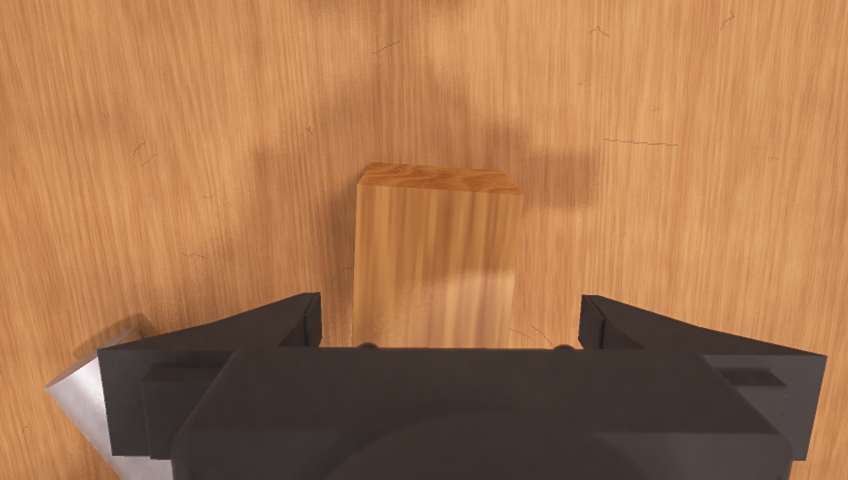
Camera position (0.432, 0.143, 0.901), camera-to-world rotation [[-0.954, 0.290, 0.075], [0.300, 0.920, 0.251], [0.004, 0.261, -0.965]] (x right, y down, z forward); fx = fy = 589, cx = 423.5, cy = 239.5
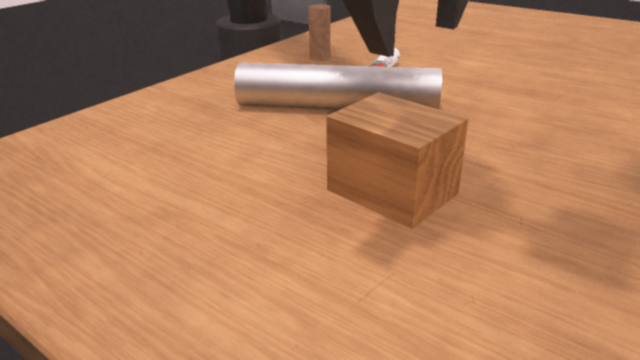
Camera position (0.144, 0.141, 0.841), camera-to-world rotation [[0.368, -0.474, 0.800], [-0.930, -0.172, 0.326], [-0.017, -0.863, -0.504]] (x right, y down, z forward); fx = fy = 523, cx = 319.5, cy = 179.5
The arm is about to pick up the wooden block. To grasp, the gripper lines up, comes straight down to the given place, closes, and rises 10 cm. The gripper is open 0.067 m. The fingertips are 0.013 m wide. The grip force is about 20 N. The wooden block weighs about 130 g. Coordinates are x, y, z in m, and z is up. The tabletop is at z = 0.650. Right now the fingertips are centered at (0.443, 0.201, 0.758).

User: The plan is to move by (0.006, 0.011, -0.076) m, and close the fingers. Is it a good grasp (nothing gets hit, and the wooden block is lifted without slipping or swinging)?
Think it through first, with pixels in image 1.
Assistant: Open fingertips: (349, 268) and (521, 270)
Their height above the table: 0.033 m
Way in: clear.
The fingers overlap it by 0.023 m from their tips.
Width at the pads: 0.056 m
Once gripped, the pads press on it head-on.
Weight: about 130 g
Center of mass: (432, 265), 0.002 m horizontally from the middle of where it's gripped
The pads can hold that.
Answer: Yes
